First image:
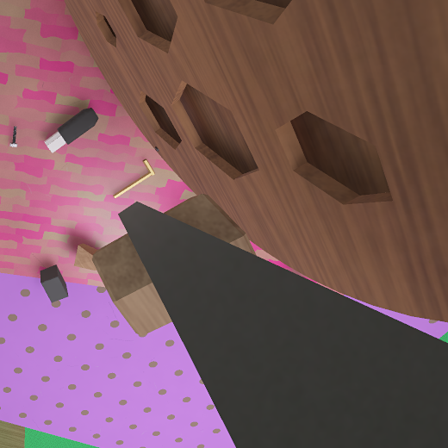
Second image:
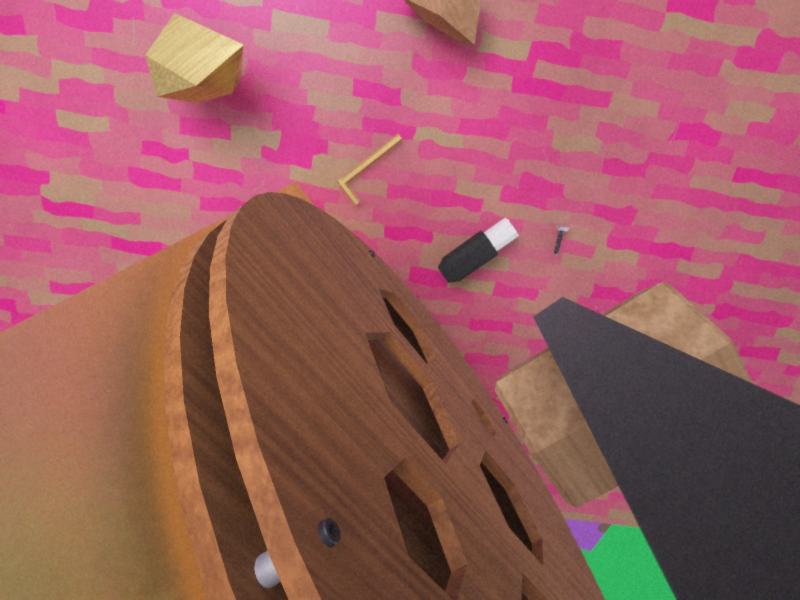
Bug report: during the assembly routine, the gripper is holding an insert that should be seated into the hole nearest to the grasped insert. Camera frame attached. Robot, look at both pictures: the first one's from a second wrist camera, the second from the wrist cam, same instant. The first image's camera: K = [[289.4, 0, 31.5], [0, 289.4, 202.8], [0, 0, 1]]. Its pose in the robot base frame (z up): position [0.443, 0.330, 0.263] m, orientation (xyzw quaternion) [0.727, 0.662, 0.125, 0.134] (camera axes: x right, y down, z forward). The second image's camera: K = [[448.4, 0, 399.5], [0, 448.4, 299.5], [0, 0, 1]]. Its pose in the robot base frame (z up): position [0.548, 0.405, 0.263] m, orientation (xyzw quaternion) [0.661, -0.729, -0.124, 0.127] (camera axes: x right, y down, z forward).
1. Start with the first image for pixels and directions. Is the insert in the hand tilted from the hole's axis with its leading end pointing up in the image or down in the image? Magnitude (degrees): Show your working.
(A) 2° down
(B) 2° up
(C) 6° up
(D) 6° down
Leading end at (226, 231)
30 mm back along its center line: (134, 279)
If it were straight, that would be at (136, 283)
The difference has a component of 4.2 px up in the image
At about 3.44 px/mm, that's 4.2 / 3.44 = 1.2 mm
Its rear end leans asin(1.2 / 30) = 2° that way, so its leading end points down in the image
=> A

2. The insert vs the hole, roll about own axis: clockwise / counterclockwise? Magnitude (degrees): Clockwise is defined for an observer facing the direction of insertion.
0°

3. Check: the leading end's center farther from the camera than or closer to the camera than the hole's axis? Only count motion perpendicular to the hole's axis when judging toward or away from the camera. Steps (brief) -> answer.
The first image: leading end at (226, 231), hole at (326, 160)
The second image: leading end at (529, 437), hole at (427, 522)
Let g be the gap along the axis, d the offset away from the first image's camera, and s the offset downward in the first image
s ≈ 3.0 mm
In the first image it looks 27.3 mm out along the axis: 0.88 g + 0.47 d - 0.01 s = 27.3
In the second image it looks -4.1 mm across the axis (down is positive): -0.99 d - 0.14 s = -4.1
Solving: g = 29.1 mm, d = 3.7 mm
=> farther
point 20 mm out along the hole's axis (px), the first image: (252, 203)
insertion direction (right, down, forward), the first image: [0.80, -0.56, -0.21]
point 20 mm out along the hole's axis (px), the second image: (505, 477)
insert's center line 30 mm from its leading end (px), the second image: (663, 360)
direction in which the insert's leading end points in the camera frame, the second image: [-0.82, 0.55, 0.16]
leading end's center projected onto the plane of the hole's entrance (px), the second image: (414, 506)
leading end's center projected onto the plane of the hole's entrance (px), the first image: (327, 173)

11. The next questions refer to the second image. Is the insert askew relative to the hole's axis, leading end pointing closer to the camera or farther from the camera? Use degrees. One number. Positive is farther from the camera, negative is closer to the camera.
-2

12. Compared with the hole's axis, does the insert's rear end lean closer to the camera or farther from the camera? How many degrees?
farther, 2°
